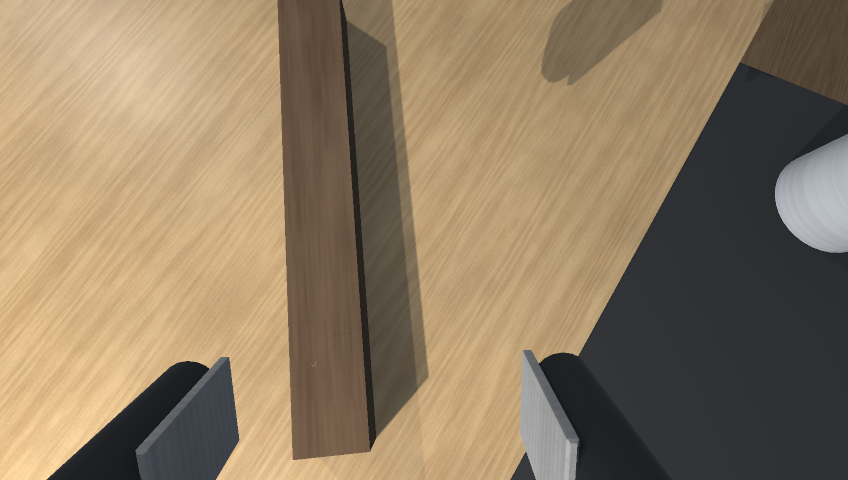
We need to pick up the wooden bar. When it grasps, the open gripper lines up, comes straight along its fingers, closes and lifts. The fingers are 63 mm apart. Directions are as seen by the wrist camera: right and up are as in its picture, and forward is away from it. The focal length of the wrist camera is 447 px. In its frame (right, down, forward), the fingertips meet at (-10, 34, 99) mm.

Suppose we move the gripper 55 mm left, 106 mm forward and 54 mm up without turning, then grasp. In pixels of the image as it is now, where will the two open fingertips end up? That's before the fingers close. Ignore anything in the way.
(212, 198) and (350, 195)

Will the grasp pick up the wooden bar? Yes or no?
No
